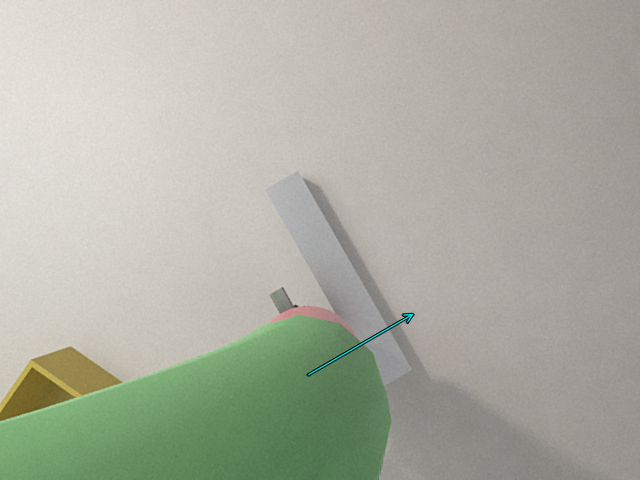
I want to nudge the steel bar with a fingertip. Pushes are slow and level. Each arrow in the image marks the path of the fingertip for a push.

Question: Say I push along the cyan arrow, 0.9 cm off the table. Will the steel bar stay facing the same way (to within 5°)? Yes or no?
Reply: No

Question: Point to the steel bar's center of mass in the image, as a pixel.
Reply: (337, 278)
